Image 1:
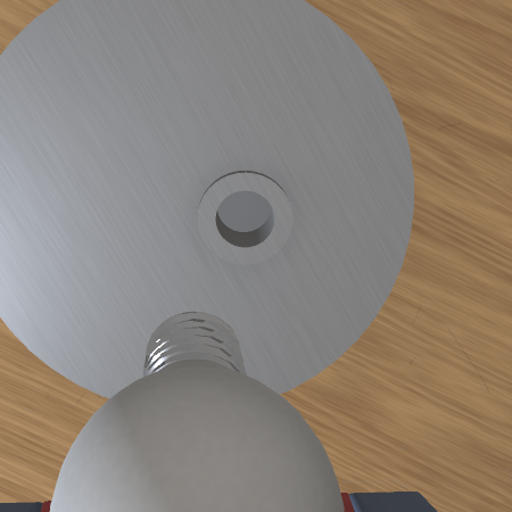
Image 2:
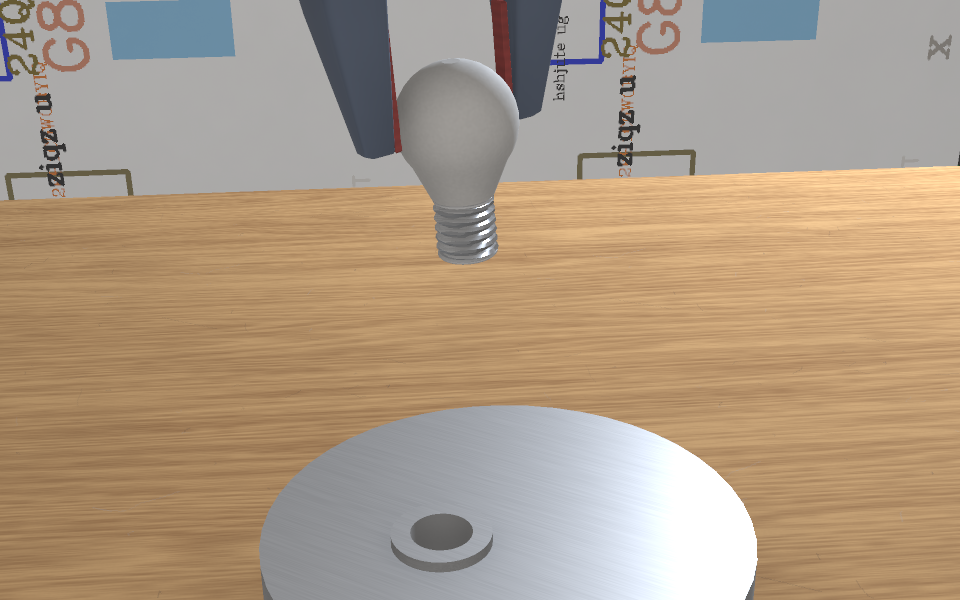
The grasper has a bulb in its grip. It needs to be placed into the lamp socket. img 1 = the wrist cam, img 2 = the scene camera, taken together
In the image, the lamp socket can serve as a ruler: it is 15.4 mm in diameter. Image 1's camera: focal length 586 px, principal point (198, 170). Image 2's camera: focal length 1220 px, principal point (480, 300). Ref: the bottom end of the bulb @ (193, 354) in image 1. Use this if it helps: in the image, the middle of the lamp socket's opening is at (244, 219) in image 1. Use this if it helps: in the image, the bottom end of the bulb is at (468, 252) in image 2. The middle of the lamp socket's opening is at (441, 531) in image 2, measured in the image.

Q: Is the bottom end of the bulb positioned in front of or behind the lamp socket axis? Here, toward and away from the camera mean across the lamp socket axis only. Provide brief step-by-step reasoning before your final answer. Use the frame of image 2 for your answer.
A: Image 2: leading end at (468, 252), lamp socket at (441, 531)
Image 1: leading end at (193, 354), lamp socket at (244, 219)
Let g be the gap along the axis, d the offset away from image 2's camera, and s the offset to the right in image 2
s ≈ 7.7 mm
In image 2 it looks 61.0 mm out along the axis: 0.82 g + 0.57 d - 0.01 s = 61.0
In image 1 it looks 18.6 mm out along the axis: 0.27 g + 0.79 d - 0.55 s = 18.6
Solving: g = 71.3 mm, d = 4.5 mm
Answer: Behind
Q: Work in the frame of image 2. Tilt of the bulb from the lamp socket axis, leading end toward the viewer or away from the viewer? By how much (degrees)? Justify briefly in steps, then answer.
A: If it were straight, the bulb would be seen about 68° from end-on
It's seen about 66° from end-on
Its back end leans 68 - 66 = 2° toward the viewer, so its leading end points away from the viewer
Answer: 2° away
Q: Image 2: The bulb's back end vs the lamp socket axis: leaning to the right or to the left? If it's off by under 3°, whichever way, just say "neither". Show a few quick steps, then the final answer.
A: Leading end at (468, 252)
30 mm back along its center line: (456, 124)
If it were straight, that would be at (465, 122)
The difference has a component of 9.5 px to the left
At about 4.69 px/mm, that's 9.5 / 4.69 = 2.0 mm
Its back end leans asin(2.0 / 30) = 4° that way, so its leading end points to the right
Answer: Left
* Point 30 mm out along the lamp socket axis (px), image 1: (248, 257)
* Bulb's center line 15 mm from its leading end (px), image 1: (195, 417)
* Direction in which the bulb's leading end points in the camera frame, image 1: [-0.02, -0.19, 0.98]
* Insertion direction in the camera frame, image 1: [0.05, -0.19, 0.98]
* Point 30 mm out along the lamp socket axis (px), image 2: (438, 424)
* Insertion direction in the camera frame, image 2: [0.01, 0.91, 0.41]
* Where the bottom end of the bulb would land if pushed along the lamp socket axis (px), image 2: (472, 519)
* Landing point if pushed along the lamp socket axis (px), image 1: (210, 220)
